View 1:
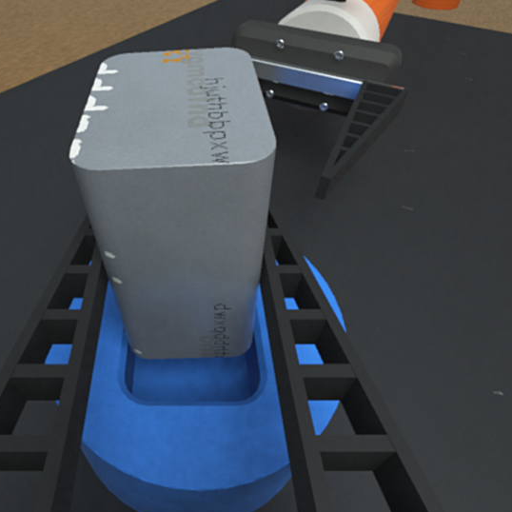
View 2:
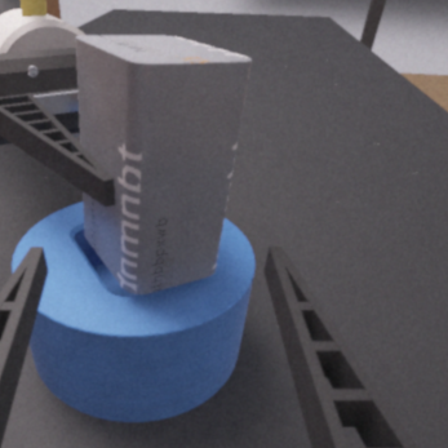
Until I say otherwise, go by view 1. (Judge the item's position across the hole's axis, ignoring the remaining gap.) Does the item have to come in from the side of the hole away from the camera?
Yes

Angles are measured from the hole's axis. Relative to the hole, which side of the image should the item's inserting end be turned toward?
Left

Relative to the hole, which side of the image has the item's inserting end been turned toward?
Right

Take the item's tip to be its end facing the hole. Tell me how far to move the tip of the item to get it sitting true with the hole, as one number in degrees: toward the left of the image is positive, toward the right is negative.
3°

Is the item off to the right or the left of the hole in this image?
The left

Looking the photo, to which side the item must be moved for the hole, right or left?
Right

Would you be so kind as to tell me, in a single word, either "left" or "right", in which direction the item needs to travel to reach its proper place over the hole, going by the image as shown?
right
